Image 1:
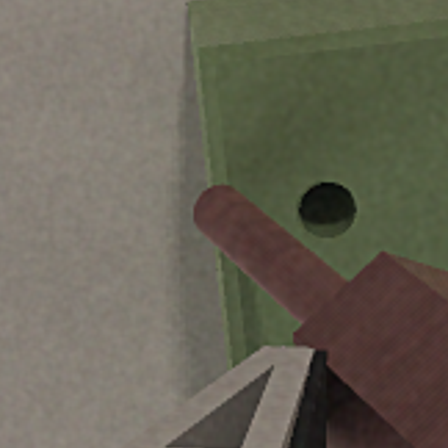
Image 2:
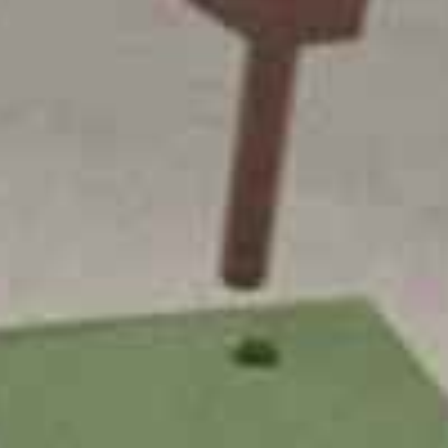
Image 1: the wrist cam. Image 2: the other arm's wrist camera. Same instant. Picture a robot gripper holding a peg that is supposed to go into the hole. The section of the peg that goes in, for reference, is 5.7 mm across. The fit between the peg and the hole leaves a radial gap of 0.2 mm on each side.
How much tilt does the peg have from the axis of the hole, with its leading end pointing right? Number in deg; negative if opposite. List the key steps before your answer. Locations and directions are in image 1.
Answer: Leading end at (217, 209)
30 mm back along its center line: (339, 315)
If it were straight, that would be at (236, 306)
The difference has a component of 96.0 px right
At about 11.38 px/mm, that's 96.0 / 11.38 = 8.4 mm
Its tail end leans asin(8.4 / 30) = 16° that way, so its leading end points left
Answer: -16

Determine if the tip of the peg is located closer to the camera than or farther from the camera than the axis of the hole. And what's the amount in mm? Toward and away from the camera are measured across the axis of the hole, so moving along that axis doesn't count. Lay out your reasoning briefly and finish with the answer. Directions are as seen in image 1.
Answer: Image 1: leading end at (217, 209), hole at (328, 211)
Image 2: leading end at (242, 277), hole at (255, 351)
Let g be the gap along the axis, d the offset away from image 1's camera, and s the offset to the right in image 1
s ≈ -10.9 mm
In image 1 it looks -4.2 mm out along the axis: 0.3 g + 0.95 d + 0.08 s = -4.2
In image 2 it looks 8.1 mm out along the axis: 0.87 g - 0.26 d - 0.41 s = 8.1
Solving: g = 2.9 mm, d = -4.4 mm
Answer: 4.4 mm closer

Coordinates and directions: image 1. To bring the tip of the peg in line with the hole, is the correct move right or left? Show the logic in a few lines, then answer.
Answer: Leading end at (217, 209), hole at (328, 211)
Gap along the axis ≈ 2.9 mm
Pushed straight in, it lands at (215, 201)
Its miss has a component of 105.1 px left
Scale that way ≈ 9.65 px/mm
Offset = 105.1 / 9.65 = 10.9 mm
Answer: Right

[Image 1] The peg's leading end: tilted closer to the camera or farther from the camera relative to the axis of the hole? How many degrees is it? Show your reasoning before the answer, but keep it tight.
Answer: Leading end at (217, 209)
30 mm back along its center line: (339, 315)
If it were straight, that would be at (236, 306)
The difference has a component of 43.5 px farther from the camera
At about 11.01 px/mm, that's 43.5 / 11.01 = 4.0 mm
Its tail end leans asin(4.0 / 30) = 8° that way, so its leading end points closer to the camera
Answer: 8 degrees closer

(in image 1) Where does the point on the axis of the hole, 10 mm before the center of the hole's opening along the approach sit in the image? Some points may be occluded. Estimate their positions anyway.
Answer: (339, 240)

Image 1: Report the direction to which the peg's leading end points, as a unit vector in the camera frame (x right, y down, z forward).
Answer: [-0.34, -0.15, 0.93]

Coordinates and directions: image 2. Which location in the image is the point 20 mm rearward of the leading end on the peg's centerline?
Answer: (260, 144)

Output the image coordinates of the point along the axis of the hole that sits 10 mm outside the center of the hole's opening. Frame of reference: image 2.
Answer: (262, 269)

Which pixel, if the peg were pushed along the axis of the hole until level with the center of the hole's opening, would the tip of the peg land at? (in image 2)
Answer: (240, 299)

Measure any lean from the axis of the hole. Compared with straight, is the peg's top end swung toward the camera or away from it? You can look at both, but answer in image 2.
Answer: The top end is swung toward the camera.

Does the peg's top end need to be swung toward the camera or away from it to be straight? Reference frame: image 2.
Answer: The top end needs to be swung away from the camera.
